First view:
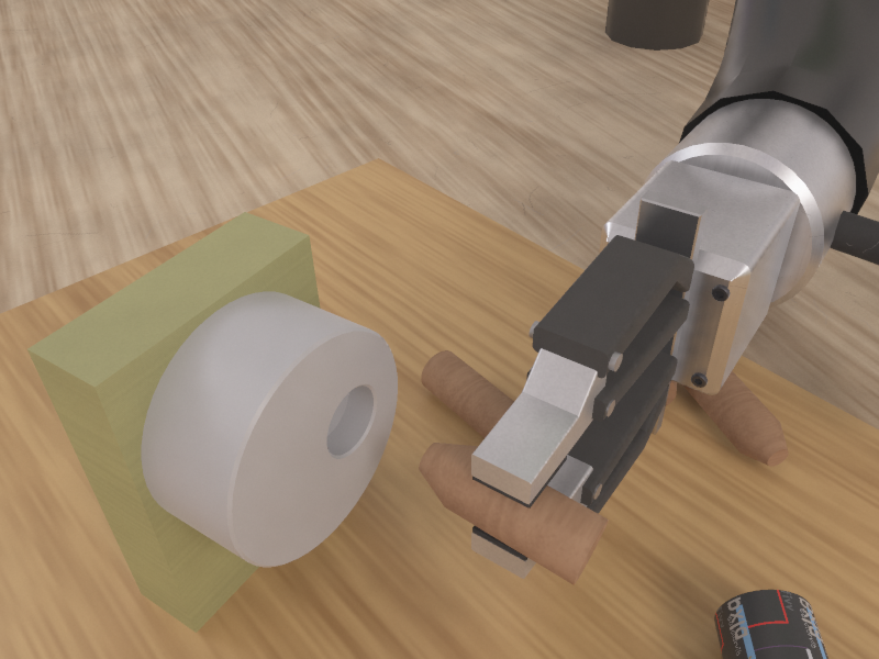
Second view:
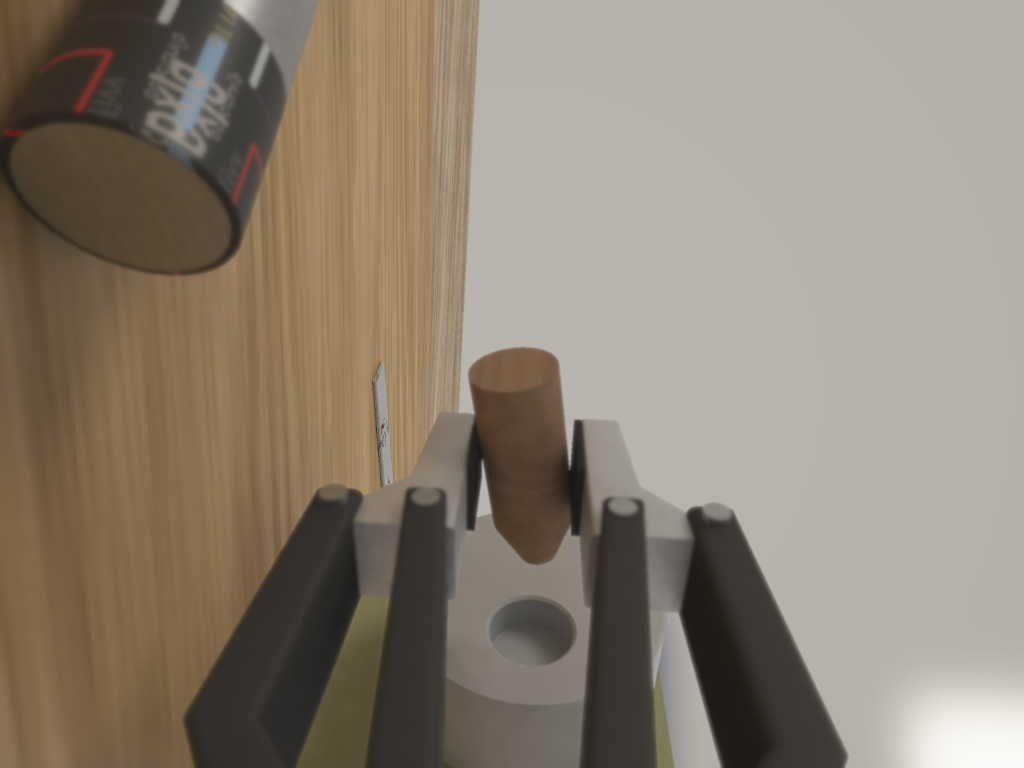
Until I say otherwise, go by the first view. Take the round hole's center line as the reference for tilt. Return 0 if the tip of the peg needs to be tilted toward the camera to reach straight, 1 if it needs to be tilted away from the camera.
1
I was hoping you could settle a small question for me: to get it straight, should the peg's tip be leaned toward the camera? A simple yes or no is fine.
No
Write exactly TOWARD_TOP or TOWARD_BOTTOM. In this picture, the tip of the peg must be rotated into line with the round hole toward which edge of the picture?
TOWARD_BOTTOM
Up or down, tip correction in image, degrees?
Down 4°
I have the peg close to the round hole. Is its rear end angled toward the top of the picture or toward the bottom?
Bottom
